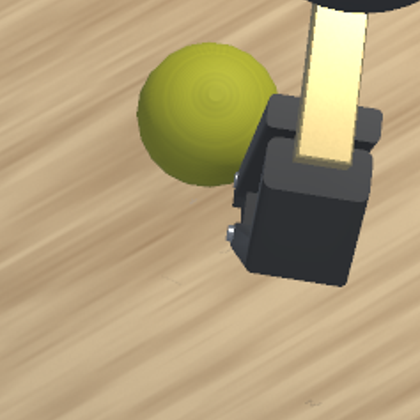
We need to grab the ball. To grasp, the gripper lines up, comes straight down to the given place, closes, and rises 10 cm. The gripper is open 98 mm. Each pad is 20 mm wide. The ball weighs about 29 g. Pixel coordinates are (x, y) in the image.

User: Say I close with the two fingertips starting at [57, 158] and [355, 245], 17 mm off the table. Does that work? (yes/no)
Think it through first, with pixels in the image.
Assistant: Way in: clear.
The fingers overlap it by 21 mm from their tips.
They meet a corner or a slope.
That's too steep for friction to hold.
Answer: no
